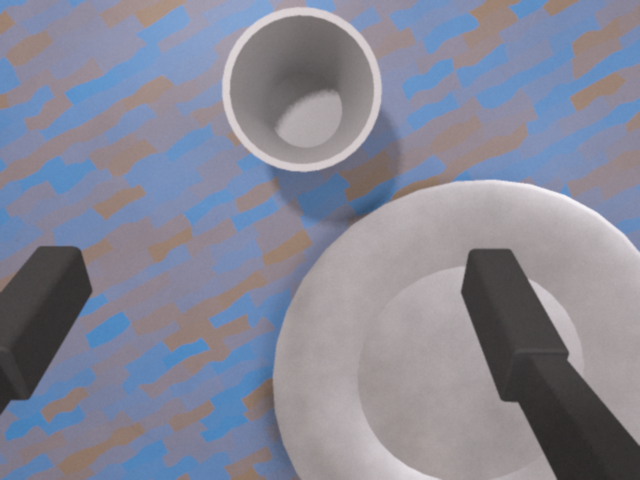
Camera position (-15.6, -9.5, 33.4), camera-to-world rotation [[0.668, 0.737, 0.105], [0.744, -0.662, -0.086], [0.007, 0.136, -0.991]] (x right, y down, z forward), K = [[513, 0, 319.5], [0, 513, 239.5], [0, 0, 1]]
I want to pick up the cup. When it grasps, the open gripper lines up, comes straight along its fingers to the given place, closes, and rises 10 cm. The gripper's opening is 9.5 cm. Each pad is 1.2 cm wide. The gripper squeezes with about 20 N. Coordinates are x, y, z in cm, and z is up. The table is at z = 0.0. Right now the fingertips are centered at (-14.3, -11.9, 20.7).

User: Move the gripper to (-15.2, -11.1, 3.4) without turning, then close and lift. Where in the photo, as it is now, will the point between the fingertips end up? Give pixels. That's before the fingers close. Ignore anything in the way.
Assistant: (299, 193)

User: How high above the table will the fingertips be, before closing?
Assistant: 3.4 cm

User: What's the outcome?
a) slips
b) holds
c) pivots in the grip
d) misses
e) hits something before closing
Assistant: d
